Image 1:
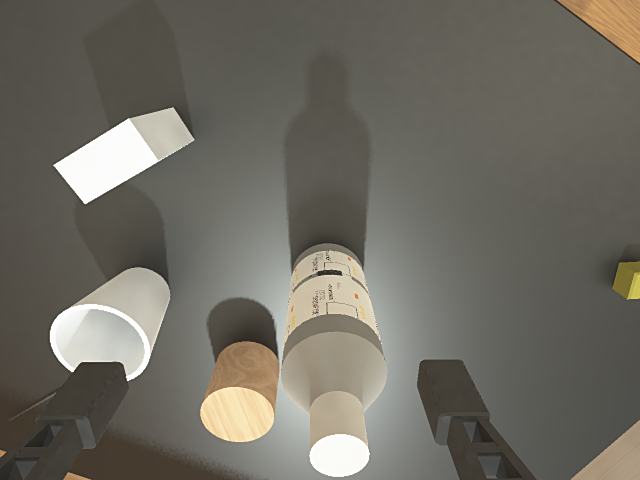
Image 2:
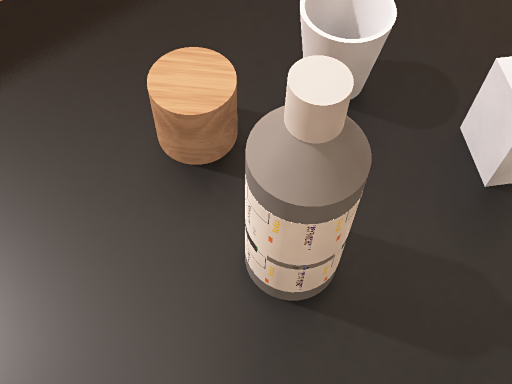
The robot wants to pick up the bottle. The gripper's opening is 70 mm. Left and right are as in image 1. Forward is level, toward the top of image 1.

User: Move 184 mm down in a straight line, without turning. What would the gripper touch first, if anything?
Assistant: Nothing
